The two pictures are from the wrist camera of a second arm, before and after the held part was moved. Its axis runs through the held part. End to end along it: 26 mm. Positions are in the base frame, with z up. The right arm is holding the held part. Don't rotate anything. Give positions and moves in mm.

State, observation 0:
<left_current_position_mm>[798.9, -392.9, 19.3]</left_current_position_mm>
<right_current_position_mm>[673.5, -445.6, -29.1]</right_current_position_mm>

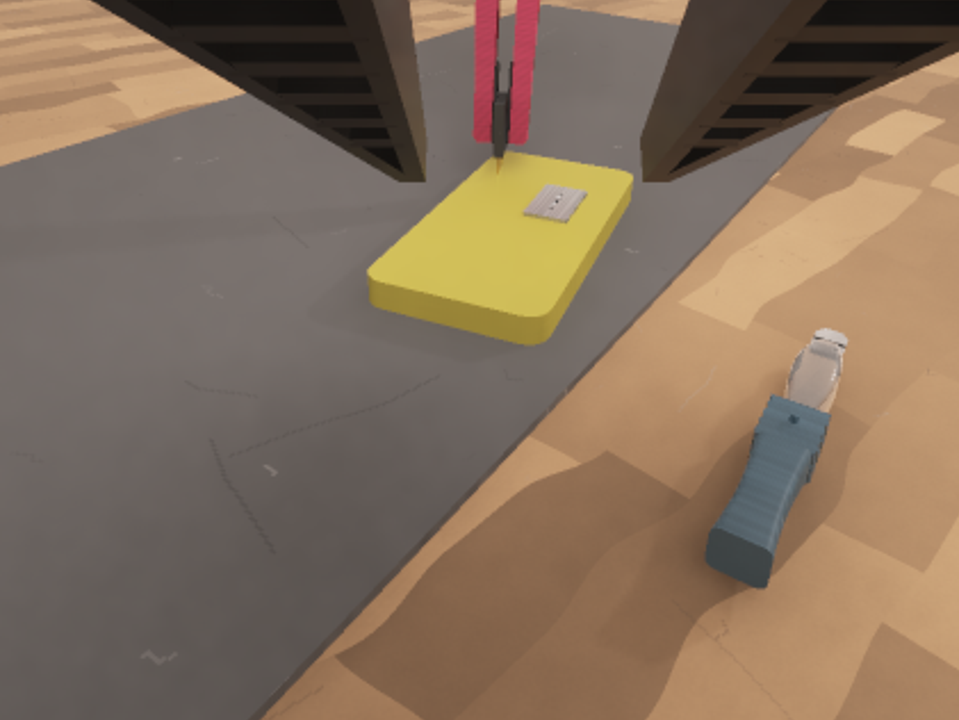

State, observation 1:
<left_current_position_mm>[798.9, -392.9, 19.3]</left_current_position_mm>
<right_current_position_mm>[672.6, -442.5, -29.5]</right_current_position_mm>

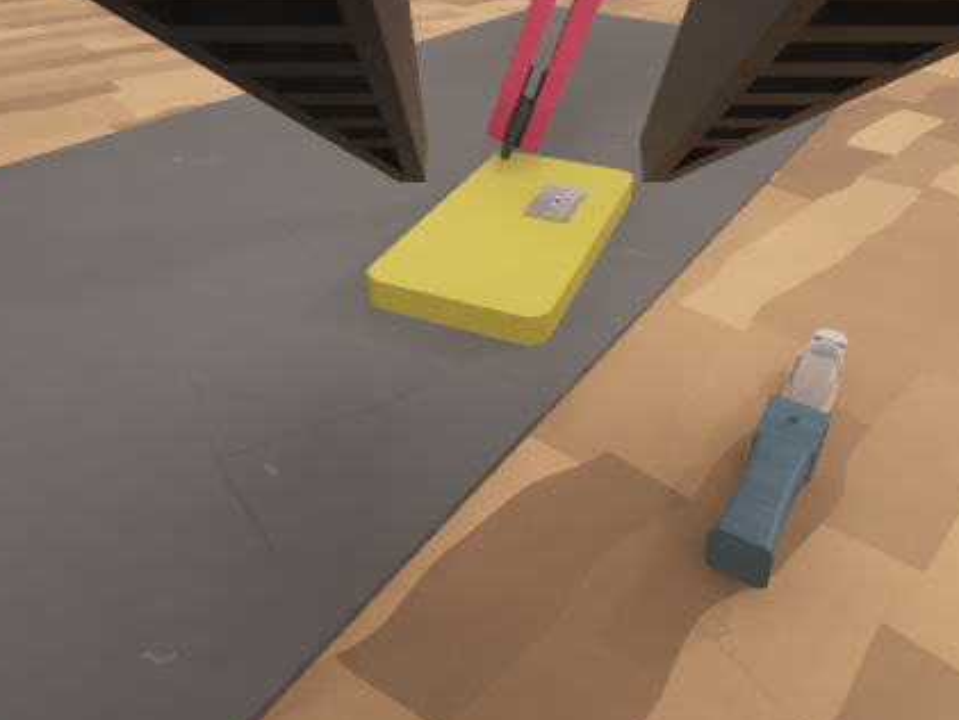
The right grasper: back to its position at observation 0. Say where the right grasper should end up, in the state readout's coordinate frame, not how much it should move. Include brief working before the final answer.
Now at [672.6, -442.5, -29.5]
Move by [0.9, -3.1, 0.4]
x: 672.6 + 0.9 = 673.5
y: -442.5 - 3.1 = -445.6
z: -29.5 + 0.4 = -29.1
=> [673.5, -445.6, -29.1]
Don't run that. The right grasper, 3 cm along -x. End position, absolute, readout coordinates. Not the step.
[642.6, -442.5, -29.5]
